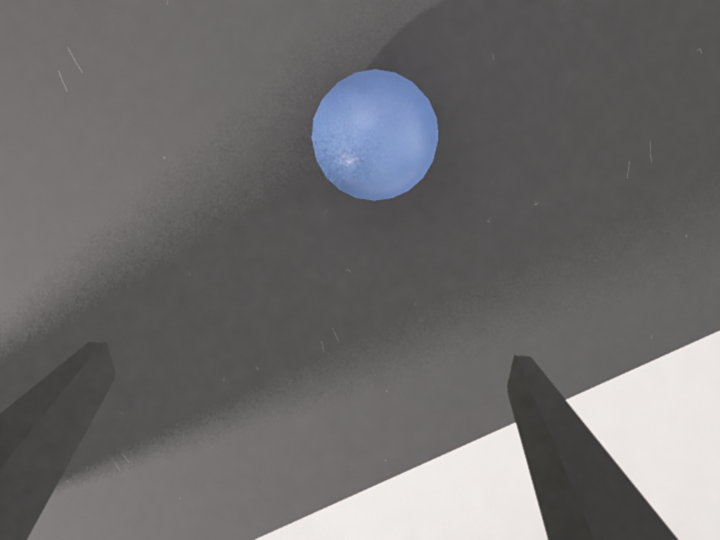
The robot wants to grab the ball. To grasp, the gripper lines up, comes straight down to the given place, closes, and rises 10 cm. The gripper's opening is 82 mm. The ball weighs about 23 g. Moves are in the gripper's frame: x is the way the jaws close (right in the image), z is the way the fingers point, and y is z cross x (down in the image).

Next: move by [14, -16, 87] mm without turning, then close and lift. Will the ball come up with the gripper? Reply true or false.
true

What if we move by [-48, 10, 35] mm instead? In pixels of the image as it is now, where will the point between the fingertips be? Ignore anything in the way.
[150, 298]

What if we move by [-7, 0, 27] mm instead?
[291, 291]

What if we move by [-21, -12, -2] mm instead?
[196, 322]

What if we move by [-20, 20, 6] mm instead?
[229, 408]
